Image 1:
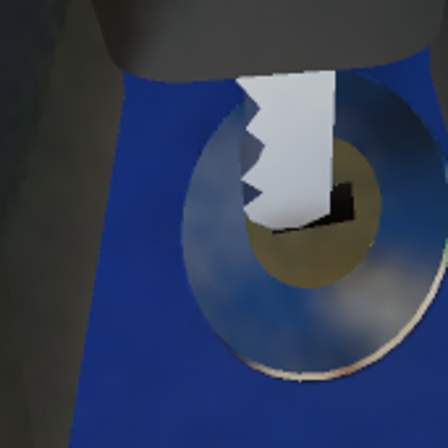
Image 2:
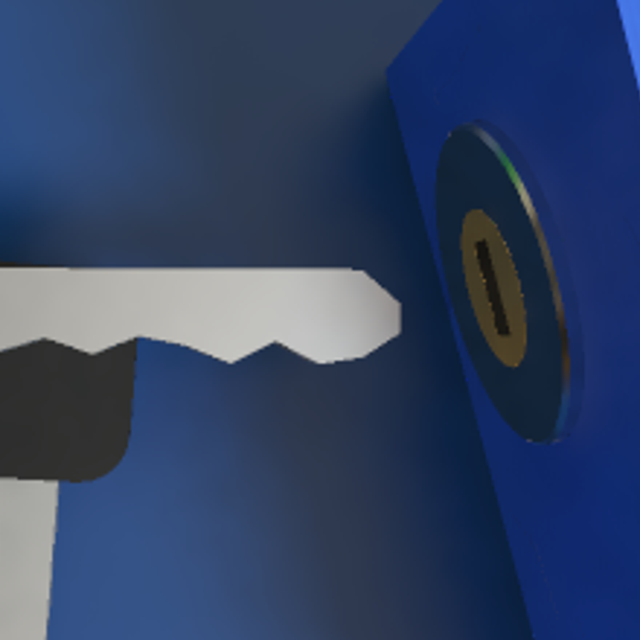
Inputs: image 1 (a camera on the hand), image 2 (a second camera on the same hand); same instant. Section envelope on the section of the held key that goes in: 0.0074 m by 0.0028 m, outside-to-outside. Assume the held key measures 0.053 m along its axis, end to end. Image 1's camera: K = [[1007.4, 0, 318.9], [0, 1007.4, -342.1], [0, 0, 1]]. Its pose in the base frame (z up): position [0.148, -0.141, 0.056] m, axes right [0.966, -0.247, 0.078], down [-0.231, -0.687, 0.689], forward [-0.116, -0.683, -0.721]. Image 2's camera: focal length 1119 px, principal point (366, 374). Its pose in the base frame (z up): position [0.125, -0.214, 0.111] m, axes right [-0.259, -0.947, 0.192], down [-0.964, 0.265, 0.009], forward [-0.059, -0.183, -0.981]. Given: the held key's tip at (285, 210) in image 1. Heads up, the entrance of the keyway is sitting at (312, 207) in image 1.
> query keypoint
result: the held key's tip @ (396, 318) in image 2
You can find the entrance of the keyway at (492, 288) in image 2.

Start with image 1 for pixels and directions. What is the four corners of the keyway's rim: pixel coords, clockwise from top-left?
(271, 195), (351, 181), (355, 220), (272, 234)
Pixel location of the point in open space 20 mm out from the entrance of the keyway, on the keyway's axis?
(251, 131)
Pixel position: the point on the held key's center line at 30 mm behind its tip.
(277, 65)
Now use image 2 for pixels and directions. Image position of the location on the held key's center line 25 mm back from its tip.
(67, 320)
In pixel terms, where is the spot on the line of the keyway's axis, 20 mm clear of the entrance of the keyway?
(259, 352)
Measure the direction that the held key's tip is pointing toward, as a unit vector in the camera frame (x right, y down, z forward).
[0.98, -0.01, 0.21]
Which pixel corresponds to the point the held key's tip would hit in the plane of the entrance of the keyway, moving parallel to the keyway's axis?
(504, 289)
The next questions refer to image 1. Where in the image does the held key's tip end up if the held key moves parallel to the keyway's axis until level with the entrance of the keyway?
(312, 241)
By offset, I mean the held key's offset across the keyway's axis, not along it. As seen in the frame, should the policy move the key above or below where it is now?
Above
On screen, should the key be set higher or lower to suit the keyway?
higher
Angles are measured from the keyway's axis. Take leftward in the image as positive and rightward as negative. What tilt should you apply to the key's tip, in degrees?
-14.6°
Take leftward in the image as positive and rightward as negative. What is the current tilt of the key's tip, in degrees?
14.6°
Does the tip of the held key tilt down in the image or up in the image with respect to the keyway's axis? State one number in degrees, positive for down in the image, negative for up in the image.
0.1
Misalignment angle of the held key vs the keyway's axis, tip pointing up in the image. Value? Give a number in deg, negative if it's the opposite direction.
-0.1
